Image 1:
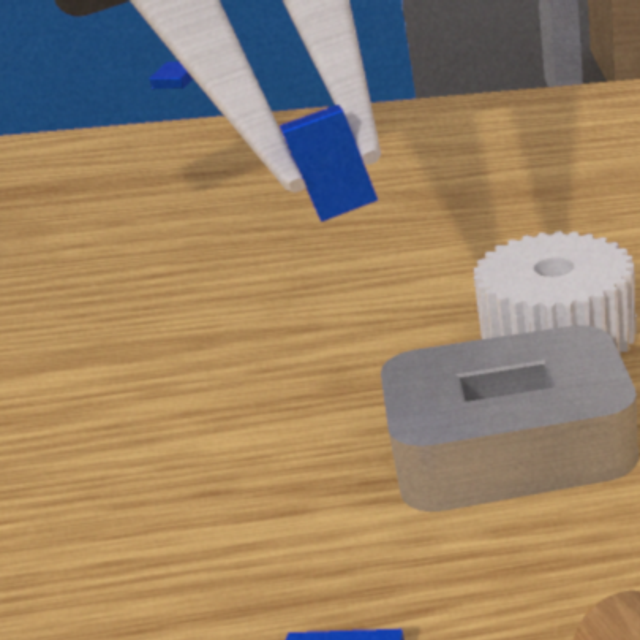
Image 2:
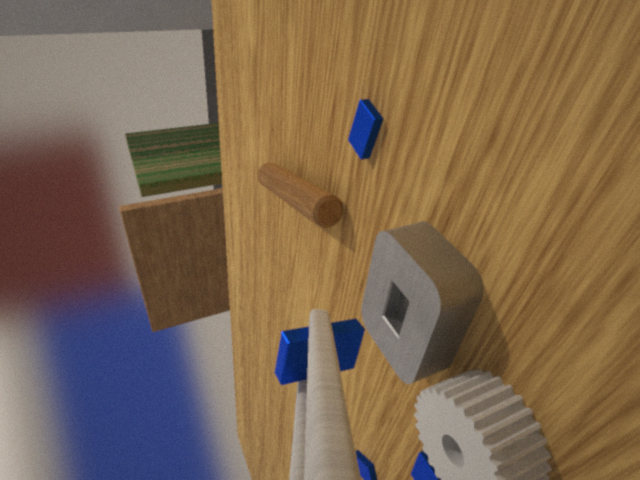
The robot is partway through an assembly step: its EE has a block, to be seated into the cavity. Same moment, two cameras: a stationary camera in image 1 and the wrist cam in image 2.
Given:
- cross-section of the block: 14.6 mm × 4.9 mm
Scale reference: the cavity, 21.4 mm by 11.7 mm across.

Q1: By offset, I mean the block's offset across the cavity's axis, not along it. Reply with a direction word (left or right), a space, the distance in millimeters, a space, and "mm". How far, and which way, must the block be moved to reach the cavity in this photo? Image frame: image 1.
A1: right 31.0 mm

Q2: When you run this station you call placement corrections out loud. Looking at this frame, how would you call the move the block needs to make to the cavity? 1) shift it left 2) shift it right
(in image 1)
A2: 2

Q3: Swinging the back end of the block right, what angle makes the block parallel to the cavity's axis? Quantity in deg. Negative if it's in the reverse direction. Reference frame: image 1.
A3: 11

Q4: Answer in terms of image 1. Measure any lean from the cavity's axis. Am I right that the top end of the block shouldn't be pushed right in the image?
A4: No

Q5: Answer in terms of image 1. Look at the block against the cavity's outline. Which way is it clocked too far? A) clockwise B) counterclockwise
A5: B

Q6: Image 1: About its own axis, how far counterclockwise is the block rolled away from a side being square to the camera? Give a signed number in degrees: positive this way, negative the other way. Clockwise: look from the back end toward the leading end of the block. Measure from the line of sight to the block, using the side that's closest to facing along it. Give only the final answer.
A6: 3

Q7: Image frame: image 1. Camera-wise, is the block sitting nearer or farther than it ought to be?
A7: farther

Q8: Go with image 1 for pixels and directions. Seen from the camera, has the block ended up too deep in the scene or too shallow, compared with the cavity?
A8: Too deep
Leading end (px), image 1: (348,208)
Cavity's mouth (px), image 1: (505,380)
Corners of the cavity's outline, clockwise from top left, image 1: (459,375), (543,361), (552,386), (465,400)
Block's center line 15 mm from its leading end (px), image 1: (325,151)
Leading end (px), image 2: (356,343)
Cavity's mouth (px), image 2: (394,309)
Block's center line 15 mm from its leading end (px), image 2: (310,352)
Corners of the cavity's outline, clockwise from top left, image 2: (391,281), (408,301), (397,336), (382,316)
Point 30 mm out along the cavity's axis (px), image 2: (329,331)
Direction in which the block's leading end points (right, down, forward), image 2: [0.88, -0.06, 0.47]
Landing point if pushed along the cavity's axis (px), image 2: (458,307)
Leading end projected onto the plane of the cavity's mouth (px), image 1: (374,343)

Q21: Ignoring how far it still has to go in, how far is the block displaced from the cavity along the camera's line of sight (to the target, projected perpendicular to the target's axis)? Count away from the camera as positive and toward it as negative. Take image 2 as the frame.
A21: -40.2 mm

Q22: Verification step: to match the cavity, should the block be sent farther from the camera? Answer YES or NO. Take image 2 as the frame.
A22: YES
